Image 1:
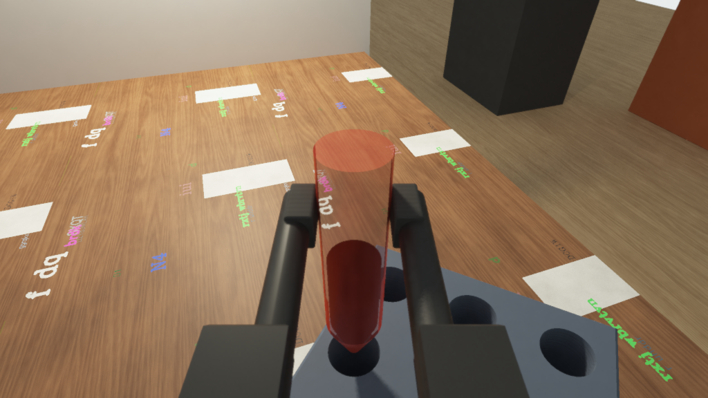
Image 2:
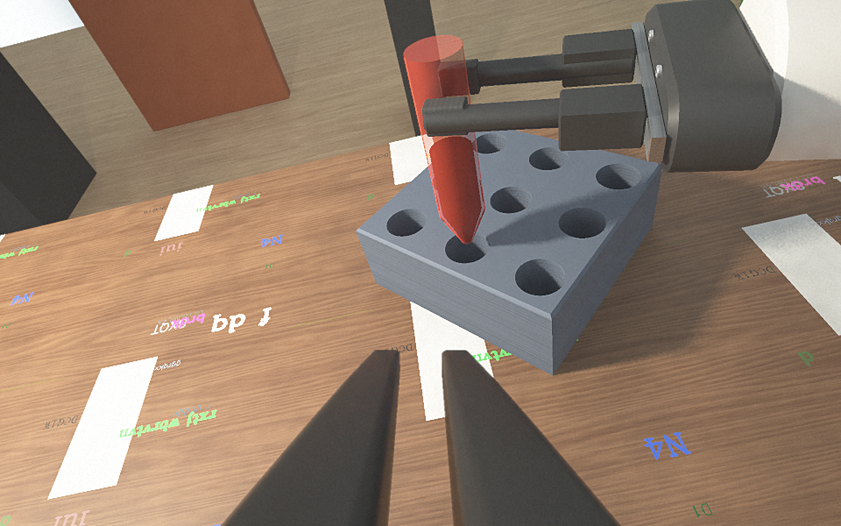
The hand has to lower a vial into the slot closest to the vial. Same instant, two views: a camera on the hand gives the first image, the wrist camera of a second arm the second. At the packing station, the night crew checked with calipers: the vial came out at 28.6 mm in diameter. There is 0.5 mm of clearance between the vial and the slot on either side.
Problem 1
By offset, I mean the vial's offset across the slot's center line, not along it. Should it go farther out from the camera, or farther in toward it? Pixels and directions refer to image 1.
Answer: Farther out from the camera, 1.0 mm.
